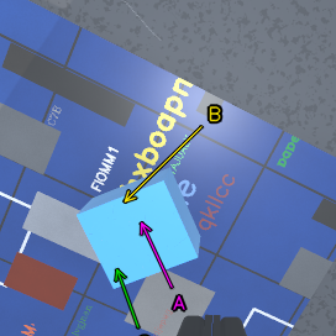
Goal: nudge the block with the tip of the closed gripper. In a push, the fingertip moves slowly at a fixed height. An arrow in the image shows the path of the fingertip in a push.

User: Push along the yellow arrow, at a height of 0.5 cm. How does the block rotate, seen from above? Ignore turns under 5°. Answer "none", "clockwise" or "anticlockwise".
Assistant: anticlockwise
